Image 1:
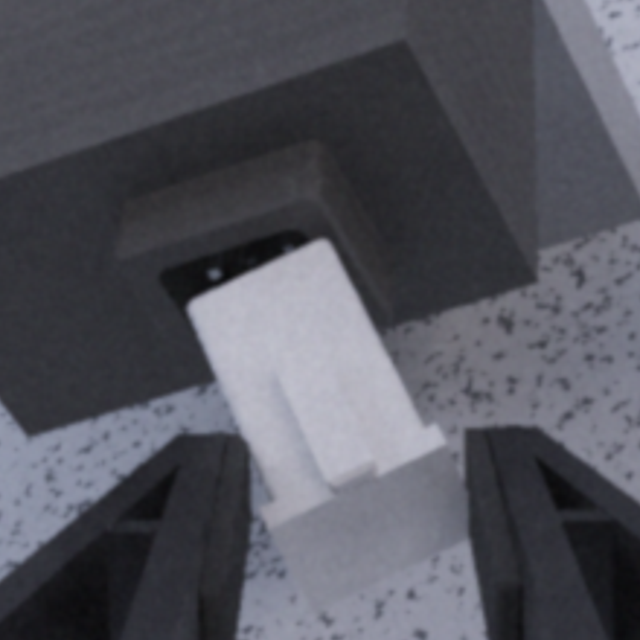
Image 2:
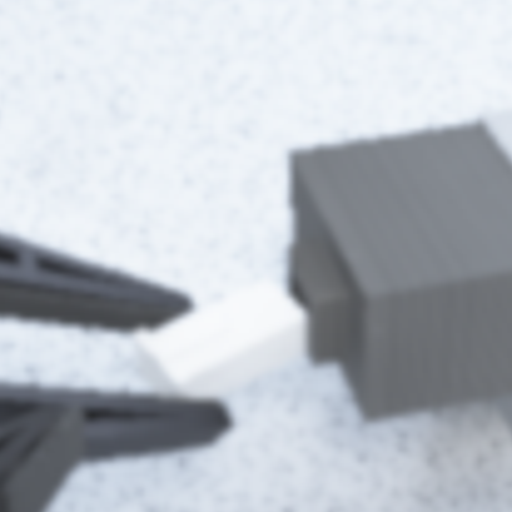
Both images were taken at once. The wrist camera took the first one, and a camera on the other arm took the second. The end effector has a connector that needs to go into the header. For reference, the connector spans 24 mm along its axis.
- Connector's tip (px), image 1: (274, 309)
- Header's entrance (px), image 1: (254, 292)
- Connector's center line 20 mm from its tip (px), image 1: (360, 490)
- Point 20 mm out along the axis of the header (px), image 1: (236, 498)
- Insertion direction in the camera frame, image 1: [0.03, -0.74, 0.67]
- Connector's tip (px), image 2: (287, 314)
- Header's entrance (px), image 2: (298, 305)
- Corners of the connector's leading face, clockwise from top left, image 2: (266, 275), (307, 314), (308, 353), (268, 315)
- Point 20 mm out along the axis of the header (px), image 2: (174, 327)
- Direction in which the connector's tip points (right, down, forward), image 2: [0.80, -0.44, 0.41]
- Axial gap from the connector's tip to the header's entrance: 2 mm
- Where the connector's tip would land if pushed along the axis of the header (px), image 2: (301, 312)
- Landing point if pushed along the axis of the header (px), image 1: (276, 286)
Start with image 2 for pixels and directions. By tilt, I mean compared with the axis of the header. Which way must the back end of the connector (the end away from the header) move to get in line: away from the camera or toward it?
Away from the camera
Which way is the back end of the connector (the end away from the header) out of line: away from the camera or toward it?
Toward it
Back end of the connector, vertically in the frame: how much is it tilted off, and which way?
15°, down
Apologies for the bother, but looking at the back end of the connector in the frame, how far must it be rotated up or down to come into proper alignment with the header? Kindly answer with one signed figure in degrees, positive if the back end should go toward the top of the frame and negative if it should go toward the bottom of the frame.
+15°
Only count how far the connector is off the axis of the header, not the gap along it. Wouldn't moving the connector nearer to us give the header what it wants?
No
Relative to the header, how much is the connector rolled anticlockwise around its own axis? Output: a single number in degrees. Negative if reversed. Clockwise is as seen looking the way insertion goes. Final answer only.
-6
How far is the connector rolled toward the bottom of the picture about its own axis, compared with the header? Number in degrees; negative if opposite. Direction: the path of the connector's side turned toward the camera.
6
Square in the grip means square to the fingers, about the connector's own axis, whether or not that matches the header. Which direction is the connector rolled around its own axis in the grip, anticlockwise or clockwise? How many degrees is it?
Anticlockwise, 18°
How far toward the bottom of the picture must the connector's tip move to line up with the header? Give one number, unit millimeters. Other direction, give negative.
-1
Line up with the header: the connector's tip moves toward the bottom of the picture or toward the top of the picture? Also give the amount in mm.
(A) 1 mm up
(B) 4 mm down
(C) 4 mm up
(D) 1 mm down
A
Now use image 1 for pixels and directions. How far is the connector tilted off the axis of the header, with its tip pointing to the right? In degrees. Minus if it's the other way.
-19
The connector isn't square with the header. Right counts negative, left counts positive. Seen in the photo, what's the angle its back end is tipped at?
-19°
